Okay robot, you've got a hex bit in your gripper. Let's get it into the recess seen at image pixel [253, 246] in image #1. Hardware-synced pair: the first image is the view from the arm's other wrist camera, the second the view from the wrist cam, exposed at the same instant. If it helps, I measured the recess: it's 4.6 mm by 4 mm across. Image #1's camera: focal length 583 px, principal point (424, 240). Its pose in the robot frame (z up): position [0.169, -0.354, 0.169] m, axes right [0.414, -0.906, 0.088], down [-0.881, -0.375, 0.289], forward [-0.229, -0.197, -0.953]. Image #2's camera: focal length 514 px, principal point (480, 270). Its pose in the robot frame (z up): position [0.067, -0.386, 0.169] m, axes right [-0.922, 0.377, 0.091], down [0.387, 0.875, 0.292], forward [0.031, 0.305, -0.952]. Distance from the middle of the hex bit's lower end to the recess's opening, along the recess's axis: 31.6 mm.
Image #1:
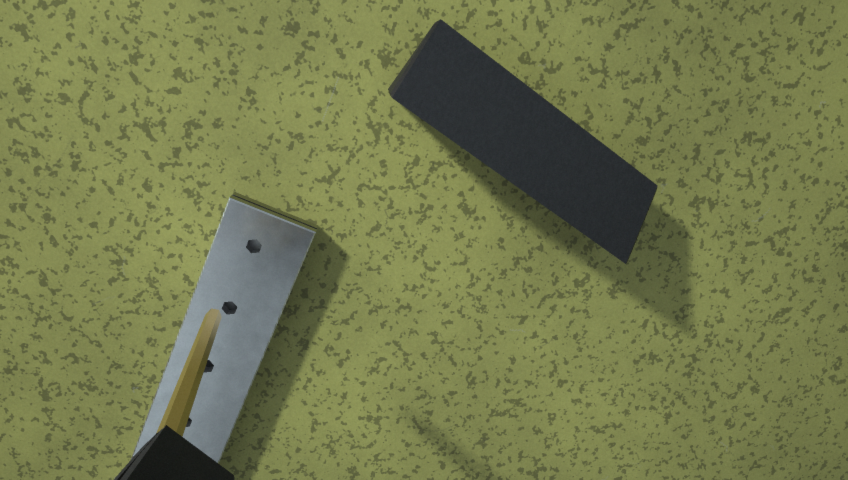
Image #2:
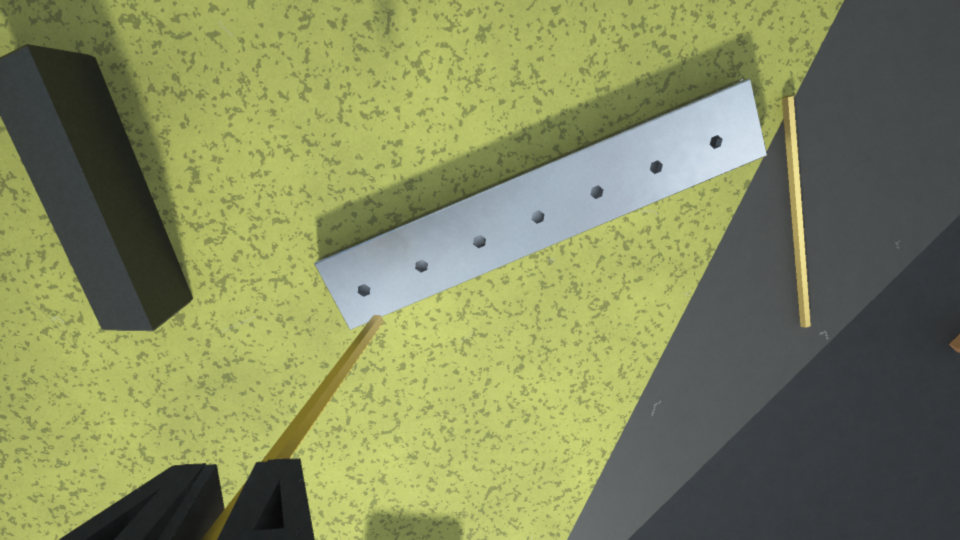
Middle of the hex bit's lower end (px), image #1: (213, 315)
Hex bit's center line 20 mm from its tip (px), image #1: (201, 347)
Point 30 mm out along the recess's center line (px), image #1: (229, 284)
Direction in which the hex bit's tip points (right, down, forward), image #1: [-0.22, -0.20, 0.95]
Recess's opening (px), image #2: (364, 290)
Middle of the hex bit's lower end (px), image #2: (377, 320)
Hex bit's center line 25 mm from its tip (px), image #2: (348, 360)
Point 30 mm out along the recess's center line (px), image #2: (350, 327)
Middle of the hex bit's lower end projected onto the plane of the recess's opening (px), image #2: (387, 282)
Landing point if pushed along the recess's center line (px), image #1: (242, 269)
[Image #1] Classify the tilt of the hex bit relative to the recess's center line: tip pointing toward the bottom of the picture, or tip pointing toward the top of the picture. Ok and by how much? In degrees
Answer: 5 degrees down
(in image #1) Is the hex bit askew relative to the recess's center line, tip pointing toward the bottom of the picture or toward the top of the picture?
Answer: Down
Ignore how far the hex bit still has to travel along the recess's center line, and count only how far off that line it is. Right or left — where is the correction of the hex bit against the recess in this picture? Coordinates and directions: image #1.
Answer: Right
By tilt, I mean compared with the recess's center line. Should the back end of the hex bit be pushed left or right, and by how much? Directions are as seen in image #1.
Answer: Left, 8°
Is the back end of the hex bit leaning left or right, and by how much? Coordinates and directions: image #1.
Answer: Right, 8°
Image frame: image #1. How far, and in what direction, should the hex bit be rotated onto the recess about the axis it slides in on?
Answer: 22 degrees counterclockwise
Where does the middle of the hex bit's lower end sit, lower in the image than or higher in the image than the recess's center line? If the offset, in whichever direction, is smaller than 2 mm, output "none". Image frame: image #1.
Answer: Lower
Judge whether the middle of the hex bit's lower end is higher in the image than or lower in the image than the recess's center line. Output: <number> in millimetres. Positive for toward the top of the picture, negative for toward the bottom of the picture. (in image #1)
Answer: -7
